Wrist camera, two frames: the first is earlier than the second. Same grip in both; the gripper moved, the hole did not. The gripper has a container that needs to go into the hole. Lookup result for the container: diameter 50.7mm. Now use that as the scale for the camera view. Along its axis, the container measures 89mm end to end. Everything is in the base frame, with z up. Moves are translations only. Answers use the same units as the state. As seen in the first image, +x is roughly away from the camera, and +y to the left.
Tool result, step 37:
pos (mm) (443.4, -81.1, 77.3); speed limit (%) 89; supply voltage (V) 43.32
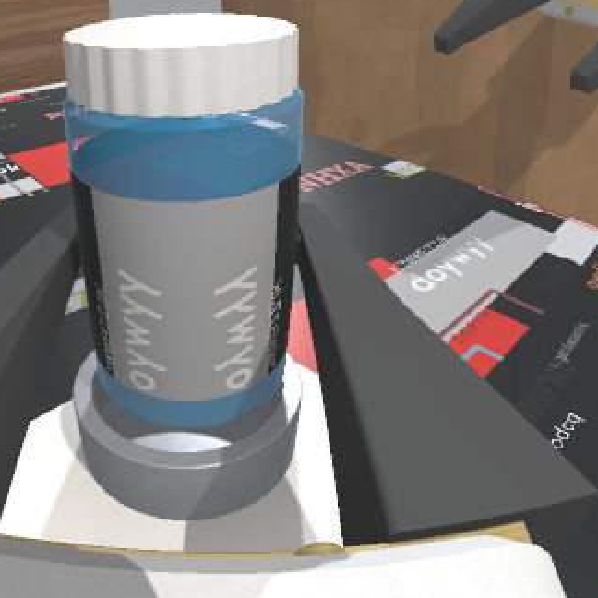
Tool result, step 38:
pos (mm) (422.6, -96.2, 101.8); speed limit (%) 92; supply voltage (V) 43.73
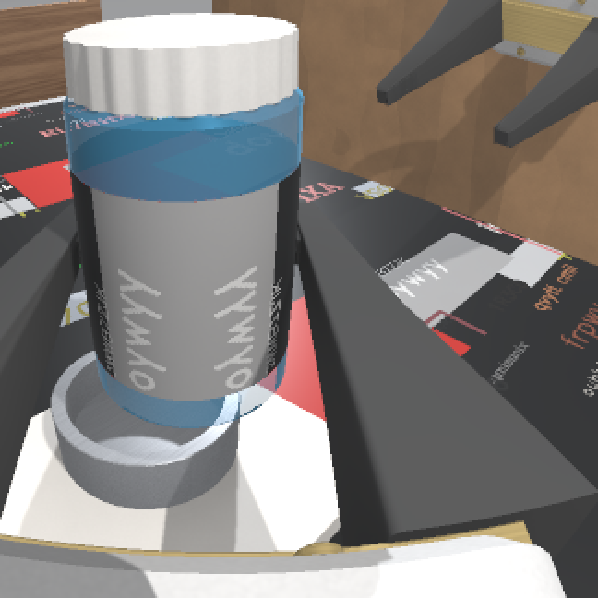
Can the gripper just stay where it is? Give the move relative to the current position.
(0.0, 0.0, 0.0)
